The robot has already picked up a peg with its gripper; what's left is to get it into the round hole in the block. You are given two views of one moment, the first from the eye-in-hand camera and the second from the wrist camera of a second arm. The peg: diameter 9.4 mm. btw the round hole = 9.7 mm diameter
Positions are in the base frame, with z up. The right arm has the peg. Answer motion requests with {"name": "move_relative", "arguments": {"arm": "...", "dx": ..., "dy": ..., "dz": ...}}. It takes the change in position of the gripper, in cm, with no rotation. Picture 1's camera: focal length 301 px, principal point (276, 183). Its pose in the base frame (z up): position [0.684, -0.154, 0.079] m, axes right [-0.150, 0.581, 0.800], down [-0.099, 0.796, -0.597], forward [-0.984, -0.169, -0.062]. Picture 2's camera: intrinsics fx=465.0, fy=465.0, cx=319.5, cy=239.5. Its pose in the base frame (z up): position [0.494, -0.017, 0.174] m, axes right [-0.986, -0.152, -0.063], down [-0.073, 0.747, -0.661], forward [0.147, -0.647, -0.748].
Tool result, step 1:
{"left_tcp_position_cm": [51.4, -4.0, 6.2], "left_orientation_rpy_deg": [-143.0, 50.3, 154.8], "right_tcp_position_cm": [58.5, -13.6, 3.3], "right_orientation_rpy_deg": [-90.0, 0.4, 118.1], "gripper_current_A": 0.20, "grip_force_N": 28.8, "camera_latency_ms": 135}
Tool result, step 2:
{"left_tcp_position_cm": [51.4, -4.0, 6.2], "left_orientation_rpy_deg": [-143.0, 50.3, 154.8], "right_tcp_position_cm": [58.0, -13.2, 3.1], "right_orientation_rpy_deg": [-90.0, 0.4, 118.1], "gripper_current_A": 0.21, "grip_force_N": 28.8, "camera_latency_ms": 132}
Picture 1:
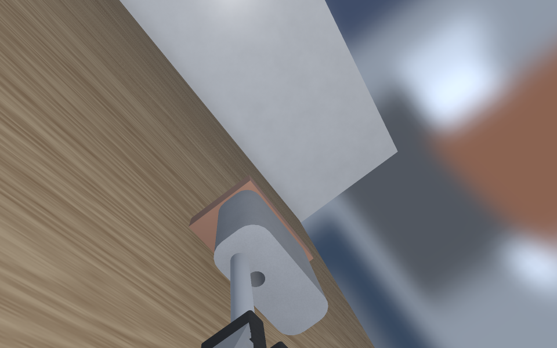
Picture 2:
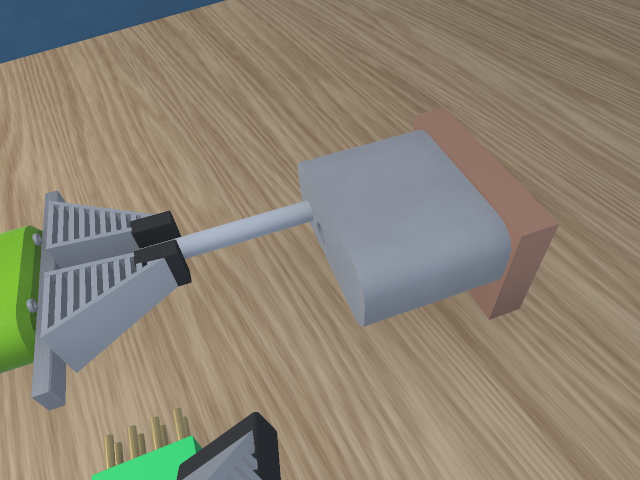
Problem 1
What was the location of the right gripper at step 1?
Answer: [58.5, -13.6, 3.3]
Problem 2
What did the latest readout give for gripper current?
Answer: 0.21 A
